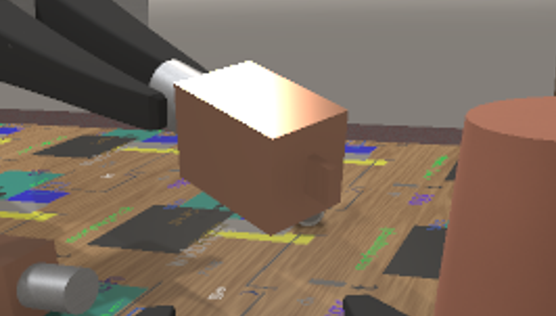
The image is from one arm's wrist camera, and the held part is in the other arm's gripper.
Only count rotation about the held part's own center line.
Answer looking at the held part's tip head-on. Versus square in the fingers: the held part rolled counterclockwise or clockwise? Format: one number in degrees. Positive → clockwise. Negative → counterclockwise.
-6
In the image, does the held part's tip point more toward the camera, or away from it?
Toward
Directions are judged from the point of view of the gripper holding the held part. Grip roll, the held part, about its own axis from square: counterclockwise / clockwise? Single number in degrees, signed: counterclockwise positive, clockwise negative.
-6
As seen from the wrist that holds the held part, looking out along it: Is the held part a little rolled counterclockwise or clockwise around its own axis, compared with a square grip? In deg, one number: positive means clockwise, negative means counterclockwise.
+6
